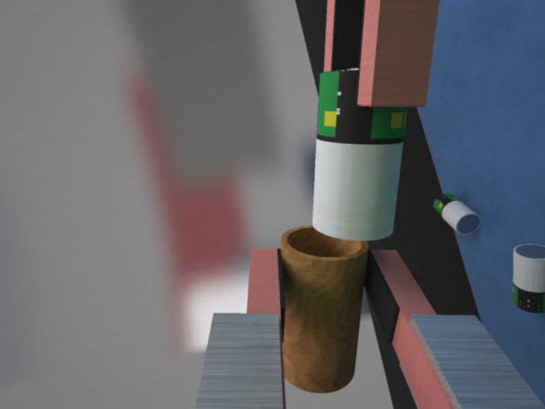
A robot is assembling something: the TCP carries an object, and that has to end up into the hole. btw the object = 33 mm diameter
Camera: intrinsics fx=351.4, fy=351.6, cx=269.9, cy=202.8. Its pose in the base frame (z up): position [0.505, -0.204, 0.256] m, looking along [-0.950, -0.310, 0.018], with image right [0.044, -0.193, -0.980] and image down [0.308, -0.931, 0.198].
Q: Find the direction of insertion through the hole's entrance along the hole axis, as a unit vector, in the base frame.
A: [0.00, -0.98, 0.21]

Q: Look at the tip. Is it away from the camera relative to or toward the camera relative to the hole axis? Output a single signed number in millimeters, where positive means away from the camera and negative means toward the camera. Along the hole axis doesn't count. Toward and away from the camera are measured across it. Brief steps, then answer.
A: Tip at (351, 226), hole at (323, 240)
Gap along the axis ≈ 11.9 mm
Pushed straight in, it lands at (349, 252)
Its miss has a component of 8.9 px toward the camera
Scale that way ≈ 0.92 px/mm
Offset = 8.9 / 0.92 = 9.7 mm
Answer: -9.7

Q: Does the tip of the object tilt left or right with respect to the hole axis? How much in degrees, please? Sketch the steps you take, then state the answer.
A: Tip at (351, 226)
30 mm back along its center line: (357, 155)
If it were straight, that would be at (358, 156)
The difference has a component of 0.6 px left
At about 2.59 px/mm, that's 0.6 / 2.59 = 0.2 mm
Its tail end leans asin(0.2 / 30) = 0° that way
Answer: 0°

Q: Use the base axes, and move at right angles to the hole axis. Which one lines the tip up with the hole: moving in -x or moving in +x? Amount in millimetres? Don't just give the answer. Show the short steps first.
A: Move right ≈ -11.6 mm, along [0.25, -0.20, -0.95]
Move away from the camera ≈ 9.7 mm, along [-0.97, -0.05, -0.24]
x: -11.6 × 0.25 + 9.7 × -0.97 = -12.3 mm
Answer: 12.3 mm -x

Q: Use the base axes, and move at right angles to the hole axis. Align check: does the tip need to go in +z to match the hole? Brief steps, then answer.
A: Move right ≈ -11.6 mm, along [0.25, -0.20, -0.95]
Move away from the camera ≈ 9.7 mm, along [-0.97, -0.05, -0.24]
z: -11.6 × -0.95 + 9.7 × -0.24 = 8.7 mm
Answer: yes

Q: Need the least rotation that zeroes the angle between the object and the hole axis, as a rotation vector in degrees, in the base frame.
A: [0, 0, -2]

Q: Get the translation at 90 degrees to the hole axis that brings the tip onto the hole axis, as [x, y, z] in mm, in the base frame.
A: [-12.3, 1.8, 8.6]

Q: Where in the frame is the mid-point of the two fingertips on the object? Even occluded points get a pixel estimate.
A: (363, 105)

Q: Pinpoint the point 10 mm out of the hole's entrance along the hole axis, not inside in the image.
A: (325, 220)

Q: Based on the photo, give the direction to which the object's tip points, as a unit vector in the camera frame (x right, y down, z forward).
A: [-0.01, 0.96, 0.28]

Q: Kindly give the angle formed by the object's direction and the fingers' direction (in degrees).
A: 0

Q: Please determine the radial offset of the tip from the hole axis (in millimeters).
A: 15.1
